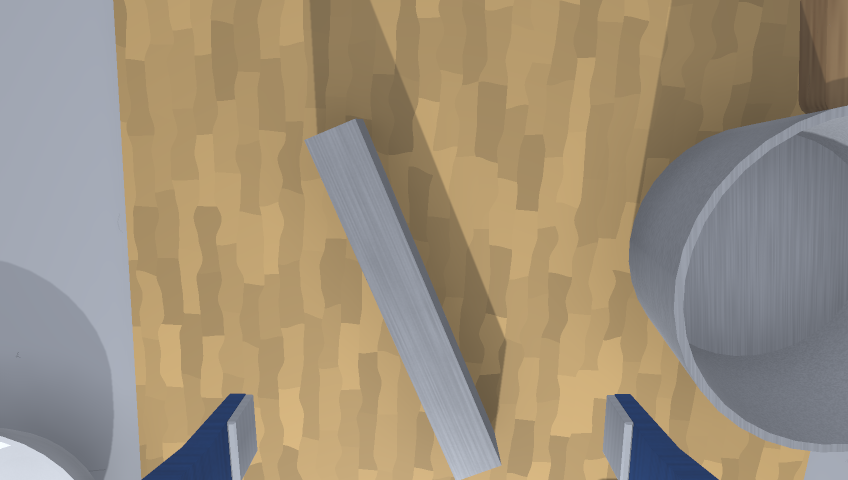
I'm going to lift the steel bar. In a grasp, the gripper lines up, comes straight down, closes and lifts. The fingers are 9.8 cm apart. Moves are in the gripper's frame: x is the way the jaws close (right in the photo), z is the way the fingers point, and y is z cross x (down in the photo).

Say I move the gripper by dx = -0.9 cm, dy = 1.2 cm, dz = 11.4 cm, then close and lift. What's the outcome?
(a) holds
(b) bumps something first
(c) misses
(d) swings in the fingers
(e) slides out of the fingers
d
